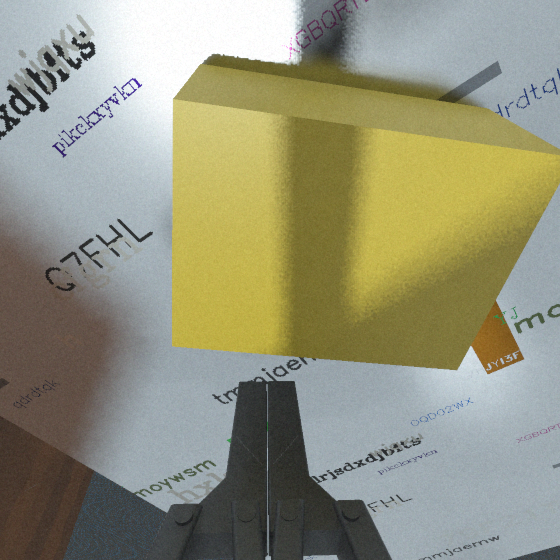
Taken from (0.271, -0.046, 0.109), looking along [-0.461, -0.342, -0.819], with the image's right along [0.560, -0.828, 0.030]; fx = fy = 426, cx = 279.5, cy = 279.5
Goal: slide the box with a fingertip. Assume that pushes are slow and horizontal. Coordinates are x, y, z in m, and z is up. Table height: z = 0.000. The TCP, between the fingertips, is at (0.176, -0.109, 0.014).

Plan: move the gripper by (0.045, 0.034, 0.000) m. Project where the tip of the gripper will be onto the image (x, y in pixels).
(253, 253)

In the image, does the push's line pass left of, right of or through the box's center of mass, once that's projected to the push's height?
Left of it

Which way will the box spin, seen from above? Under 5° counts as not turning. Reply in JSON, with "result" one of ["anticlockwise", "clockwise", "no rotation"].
{"result": "clockwise"}

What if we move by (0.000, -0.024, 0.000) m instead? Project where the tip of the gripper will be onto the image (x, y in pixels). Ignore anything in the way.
(324, 419)

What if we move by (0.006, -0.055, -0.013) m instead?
(389, 409)

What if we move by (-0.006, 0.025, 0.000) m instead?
(191, 377)

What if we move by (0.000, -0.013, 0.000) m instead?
(298, 408)

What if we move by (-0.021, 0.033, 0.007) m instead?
(144, 413)
